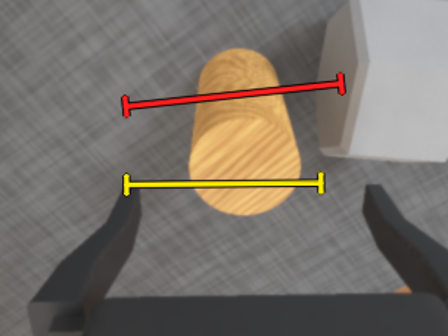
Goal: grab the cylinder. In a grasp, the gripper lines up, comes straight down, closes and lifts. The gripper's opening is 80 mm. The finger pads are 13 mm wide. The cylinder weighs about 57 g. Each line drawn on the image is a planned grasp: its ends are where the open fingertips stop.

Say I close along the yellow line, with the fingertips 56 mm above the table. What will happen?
It slips out as the fingers close.
